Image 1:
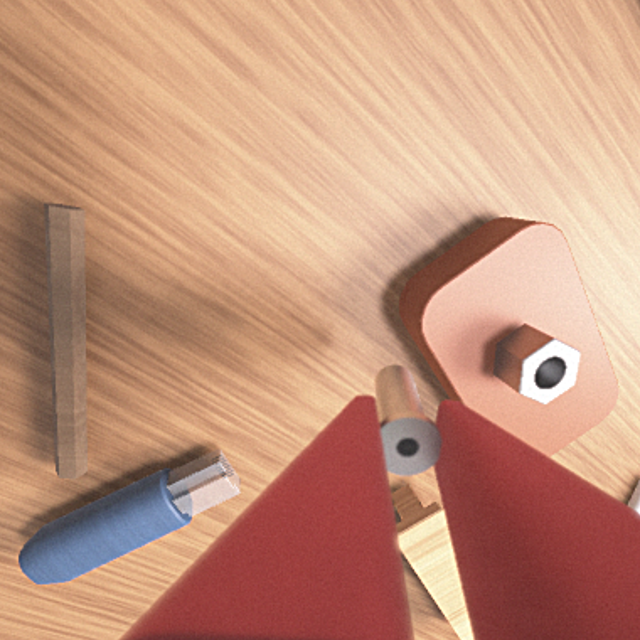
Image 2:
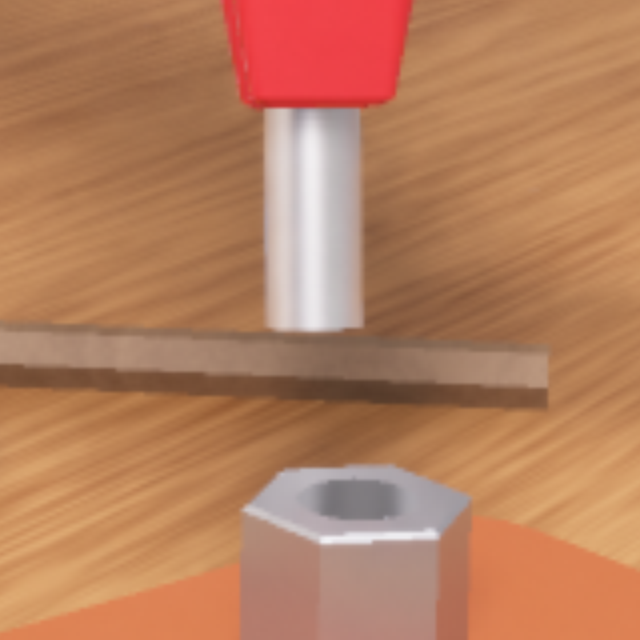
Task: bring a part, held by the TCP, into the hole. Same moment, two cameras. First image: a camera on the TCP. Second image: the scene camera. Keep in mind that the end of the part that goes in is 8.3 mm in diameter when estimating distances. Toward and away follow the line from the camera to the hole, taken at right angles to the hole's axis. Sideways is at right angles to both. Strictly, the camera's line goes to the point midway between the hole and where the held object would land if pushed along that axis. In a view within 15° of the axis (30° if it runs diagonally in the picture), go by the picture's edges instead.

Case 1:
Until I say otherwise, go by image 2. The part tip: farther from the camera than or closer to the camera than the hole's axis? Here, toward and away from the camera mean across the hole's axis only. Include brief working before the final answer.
Image 2: leading end at (314, 327), hole at (357, 499)
Image 1: leading end at (394, 382), hole at (550, 373)
Let g be the gap along the axis, d the offset away from image 2's camera, and s the offset to the right in image 2
s ≈ -3.8 mm
In image 2 it looks 14.5 mm out along the axis: 0.94 g + 0.34 d = 14.5
In image 1 it looks -24.0 mm out along the axis: 0.7 g - 0.65 d - 0.27 s = -24.0
Solving: g = 1.1 mm, d = 39.7 mm
Final answer: farther

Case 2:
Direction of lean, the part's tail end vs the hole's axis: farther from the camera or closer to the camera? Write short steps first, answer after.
If it were straight, the part would be seen about 73° from end-on
It's seen about 87° from end-on
Its tail end leans 87 - 73 = 14° farther from the camera, so its leading end points closer to the camera
Final answer: farther

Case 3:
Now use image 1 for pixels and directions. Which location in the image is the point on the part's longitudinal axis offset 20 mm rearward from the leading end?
(404, 431)

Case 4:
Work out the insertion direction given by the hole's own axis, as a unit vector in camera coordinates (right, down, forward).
[-0.23, -0.40, 0.89]

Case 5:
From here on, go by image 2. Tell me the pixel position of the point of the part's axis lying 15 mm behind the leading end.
(312, 151)

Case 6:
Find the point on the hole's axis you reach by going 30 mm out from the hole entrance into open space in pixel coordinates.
(368, 104)

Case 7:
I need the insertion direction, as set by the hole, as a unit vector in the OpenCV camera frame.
[-0.02, 0.98, 0.20]

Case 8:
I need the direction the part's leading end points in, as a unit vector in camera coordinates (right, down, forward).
[0.01, 1.00, -0.04]

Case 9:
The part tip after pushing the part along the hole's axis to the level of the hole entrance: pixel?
(314, 340)

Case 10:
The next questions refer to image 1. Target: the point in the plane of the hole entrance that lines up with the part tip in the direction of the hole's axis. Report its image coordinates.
(392, 380)
